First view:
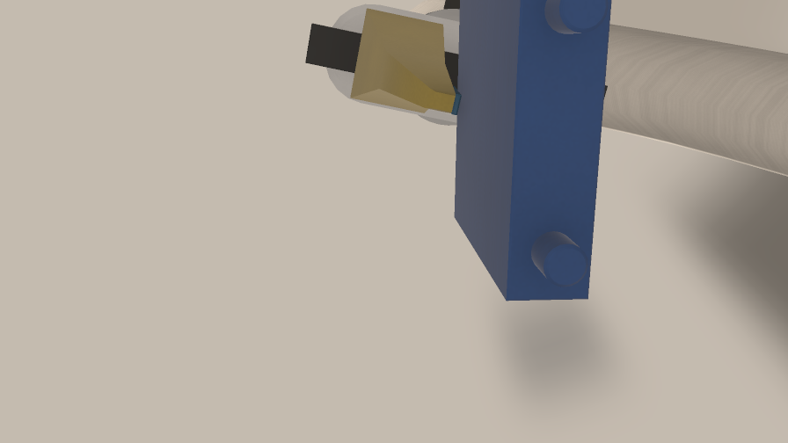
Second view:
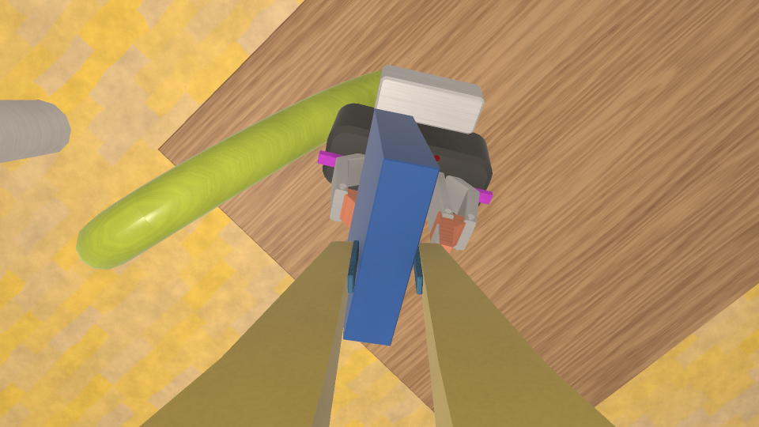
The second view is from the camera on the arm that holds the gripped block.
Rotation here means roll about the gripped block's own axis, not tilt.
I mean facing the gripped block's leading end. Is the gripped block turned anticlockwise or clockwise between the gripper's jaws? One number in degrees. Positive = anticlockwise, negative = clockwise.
+11
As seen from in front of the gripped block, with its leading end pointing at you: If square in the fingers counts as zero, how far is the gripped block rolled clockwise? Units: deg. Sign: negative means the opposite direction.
-11
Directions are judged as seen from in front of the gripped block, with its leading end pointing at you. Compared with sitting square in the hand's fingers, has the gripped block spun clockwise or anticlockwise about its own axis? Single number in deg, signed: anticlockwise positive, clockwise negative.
+11
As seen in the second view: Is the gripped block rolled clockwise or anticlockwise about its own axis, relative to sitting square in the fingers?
Clockwise
